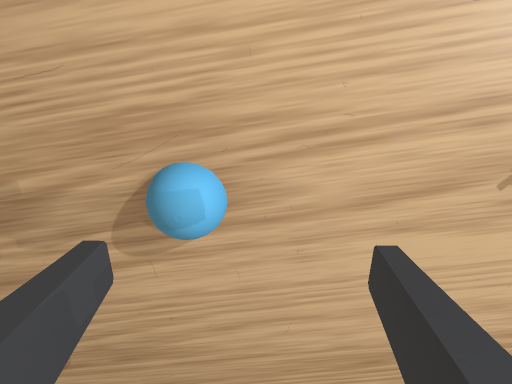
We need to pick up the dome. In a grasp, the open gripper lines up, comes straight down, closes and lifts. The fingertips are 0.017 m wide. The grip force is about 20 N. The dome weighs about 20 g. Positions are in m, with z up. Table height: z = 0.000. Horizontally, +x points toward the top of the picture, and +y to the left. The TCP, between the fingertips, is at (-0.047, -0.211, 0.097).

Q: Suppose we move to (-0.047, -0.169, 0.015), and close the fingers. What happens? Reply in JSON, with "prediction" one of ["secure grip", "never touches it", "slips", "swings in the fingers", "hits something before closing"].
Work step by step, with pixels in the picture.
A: Open fingertips: (100, 174) and (253, 176)
Their height above the table: 0.015 m
Way in: clear.
The fingers overlap it by 0.006 m from their tips.
They meet a corner or a slope.
That's too steep for friction to hold.
Answer: {"prediction": "slips"}
